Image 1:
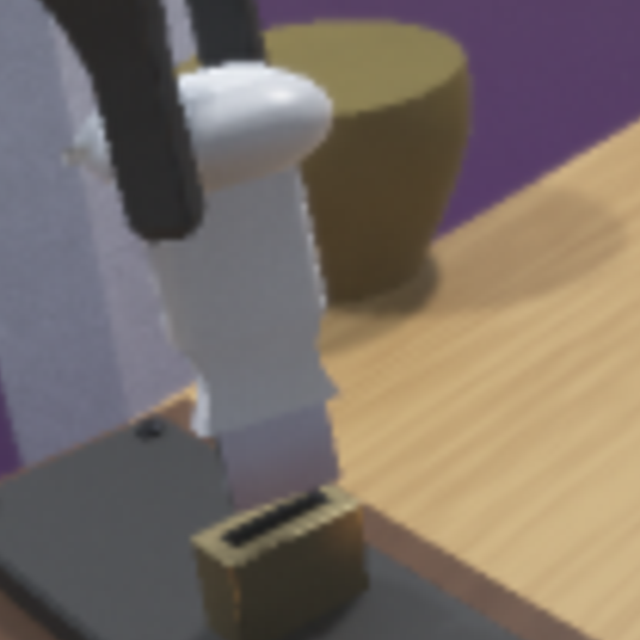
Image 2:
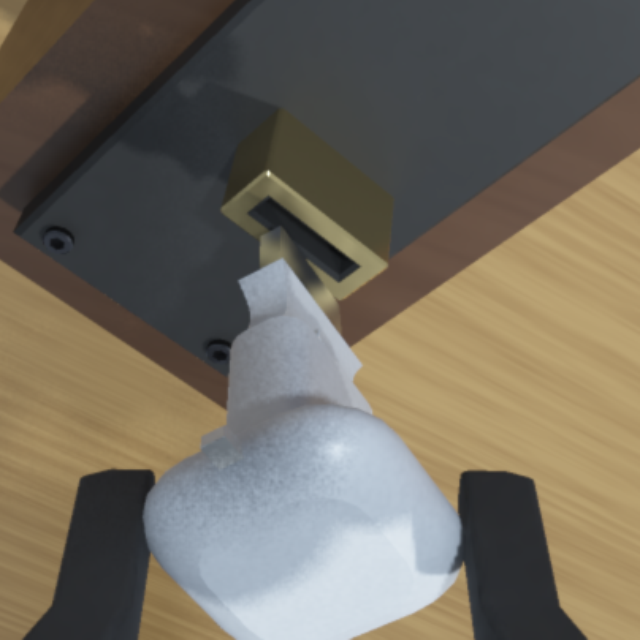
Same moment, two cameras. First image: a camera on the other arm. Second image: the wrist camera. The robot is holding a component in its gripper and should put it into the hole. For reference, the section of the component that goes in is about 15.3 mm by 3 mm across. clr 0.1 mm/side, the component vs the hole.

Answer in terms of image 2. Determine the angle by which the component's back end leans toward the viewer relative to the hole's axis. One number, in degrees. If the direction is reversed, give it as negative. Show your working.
If it were straight, the component would be seen about 42° from end-on
It's seen about 34° from end-on
Its back end leans 42 - 34 = 8° toward the viewer, so its tip points away from the viewer
=> 8
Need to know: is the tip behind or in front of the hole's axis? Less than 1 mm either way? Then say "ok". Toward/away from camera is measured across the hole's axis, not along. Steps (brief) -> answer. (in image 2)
Image 2: tip at (300, 269), hole at (304, 240)
Image 1: tip at (287, 494), hole at (276, 518)
Let g be the gap along the axis, d the offset away from image 2's camera, and s the offset to the right in image 2
s ≈ 0.2 mm
In image 2 it looks 3.9 mm out along the axis: 0.65 g + 0.76 d = 3.9
In image 1 it looks 3.0 mm out along the axis: 0.84 g - 0.21 d + 0.49 s = 3.0
Solving: g = 3.9 mm, d = 1.8 mm
=> Behind
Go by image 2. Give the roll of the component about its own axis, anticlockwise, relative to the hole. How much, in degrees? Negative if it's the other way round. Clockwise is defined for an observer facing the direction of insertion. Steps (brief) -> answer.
Across its tip, its midline runs from (291, 274) to (310, 265)
Matched to the hole, that would run from (293, 276) to (308, 263)
So it's rolled about 17° clockwise
=> -17
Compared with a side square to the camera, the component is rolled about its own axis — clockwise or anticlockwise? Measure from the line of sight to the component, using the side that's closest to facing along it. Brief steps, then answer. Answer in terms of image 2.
Across its tip, its midline runs from (291, 274) to (310, 265)
Square to the camera, that would run from (290, 269) to (311, 269)
So it's rolled about 30° anticlockwise
=> Anticlockwise
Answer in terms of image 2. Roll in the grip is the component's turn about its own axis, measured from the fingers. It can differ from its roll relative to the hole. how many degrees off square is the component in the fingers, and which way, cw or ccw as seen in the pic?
31° ccw
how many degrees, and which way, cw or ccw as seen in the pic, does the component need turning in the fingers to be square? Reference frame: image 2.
31° cw
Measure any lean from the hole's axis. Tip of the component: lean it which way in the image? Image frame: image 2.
Right
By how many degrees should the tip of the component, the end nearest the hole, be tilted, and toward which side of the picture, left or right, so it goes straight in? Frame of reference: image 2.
6° to the right
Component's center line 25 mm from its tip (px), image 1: (245, 315)
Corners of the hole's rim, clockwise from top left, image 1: (223, 536), (314, 491), (328, 500), (237, 545)
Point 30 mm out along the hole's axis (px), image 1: (249, 314)
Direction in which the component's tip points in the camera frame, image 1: [0.19, 0.84, 0.51]
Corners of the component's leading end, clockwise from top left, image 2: (262, 235), (281, 225), (337, 302), (319, 311)
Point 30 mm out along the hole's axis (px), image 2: (275, 405)
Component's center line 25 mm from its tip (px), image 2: (303, 390)
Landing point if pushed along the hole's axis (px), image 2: (304, 250)
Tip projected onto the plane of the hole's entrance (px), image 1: (290, 518)
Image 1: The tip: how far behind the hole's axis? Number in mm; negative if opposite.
-0.6
